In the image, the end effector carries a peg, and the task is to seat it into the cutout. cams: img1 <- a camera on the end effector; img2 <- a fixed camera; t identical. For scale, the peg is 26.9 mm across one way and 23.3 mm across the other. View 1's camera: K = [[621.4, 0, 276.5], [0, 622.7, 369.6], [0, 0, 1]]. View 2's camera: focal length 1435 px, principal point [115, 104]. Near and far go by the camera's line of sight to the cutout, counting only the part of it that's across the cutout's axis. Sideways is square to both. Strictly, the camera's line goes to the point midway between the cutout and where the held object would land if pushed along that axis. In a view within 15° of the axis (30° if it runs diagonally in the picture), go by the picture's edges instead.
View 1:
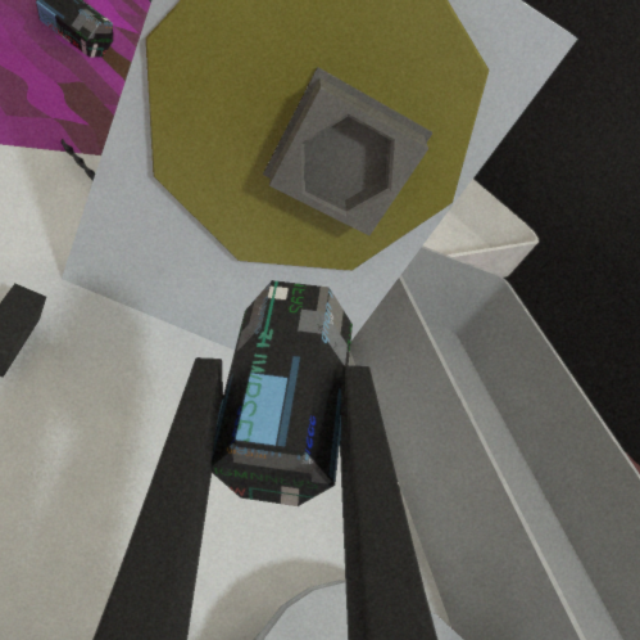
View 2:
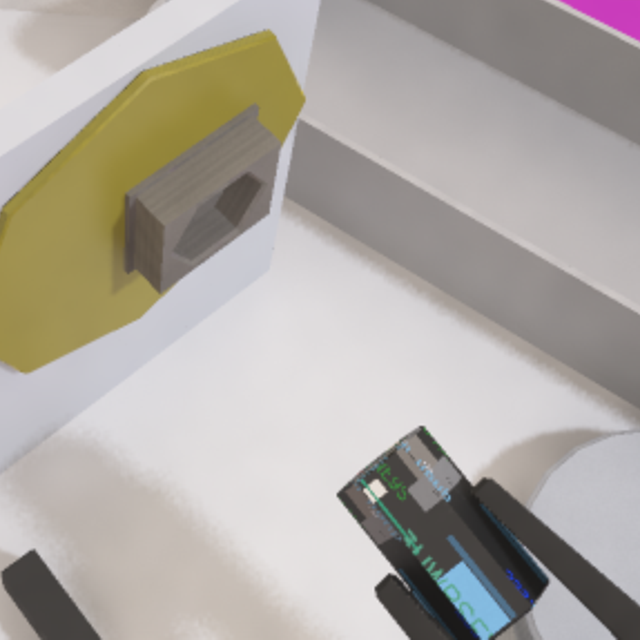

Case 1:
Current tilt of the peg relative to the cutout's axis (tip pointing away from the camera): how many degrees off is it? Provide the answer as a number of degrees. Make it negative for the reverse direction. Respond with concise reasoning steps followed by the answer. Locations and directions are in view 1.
Tip at [298, 315]
30 mm back along its center line: [280, 416]
If it were straight, that would be at [296, 398]
The difference has a component of 19.9 px farther from the camera
At about 3.38 px/mm, that's 19.9 / 3.38 = 5.9 mm
Its back end leans asin(5.9 / 30) = 11° that way, so its tip points closer to the camera
Answer: -11
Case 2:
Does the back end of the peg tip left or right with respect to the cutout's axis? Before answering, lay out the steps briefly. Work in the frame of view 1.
Tip at [298, 315]
30 mm back along its center line: [280, 416]
If it were straight, that would be at [296, 398]
The difference has a component of 18.4 px left
At about 4.64 px/mm, that's 18.4 / 4.64 = 4.0 mm
Its back end leans asin(4.0 / 30) = 8° that way, so its tip points right
Answer: left
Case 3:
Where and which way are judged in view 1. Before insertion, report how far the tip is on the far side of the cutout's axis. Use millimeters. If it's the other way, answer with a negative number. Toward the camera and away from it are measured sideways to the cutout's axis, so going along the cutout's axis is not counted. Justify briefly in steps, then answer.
View 1: tip at [298, 315], cutout at [346, 167]
View 2: tip at [378, 459], cutout at [219, 219]
Let g be the gap along the axis, d the offset away from view 1's camera, and s the offset to the right in view 1
s ≈ -15.1 mm
In view 1 it looks 32.8 mm out along the axis: 0.39 g + 0.92 d + 0.09 s = 32.8
In view 2 it looks 67.0 mm out along the axis: 0.94 g + 0.35 d - 0.04 s = 67.0
Solving: g = 67.5 mm, d = 8.5 mm
Answer: 8.5
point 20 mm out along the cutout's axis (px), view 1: [350, 194]
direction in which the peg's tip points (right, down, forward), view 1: [0.15, -0.78, 0.60]
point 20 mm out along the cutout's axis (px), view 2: [273, 273]
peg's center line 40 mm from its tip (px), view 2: [491, 598]
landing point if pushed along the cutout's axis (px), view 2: [192, 267]
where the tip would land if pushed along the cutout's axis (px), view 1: [301, 196]
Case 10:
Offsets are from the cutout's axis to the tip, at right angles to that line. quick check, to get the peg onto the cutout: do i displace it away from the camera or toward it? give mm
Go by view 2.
toward the camera, 10.7 mm
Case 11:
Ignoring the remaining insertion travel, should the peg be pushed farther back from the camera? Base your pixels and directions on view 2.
No.
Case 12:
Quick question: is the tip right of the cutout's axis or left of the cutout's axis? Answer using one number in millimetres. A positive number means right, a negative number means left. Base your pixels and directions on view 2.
-13.7
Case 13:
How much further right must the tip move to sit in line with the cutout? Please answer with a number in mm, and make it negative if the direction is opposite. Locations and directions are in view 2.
13.7
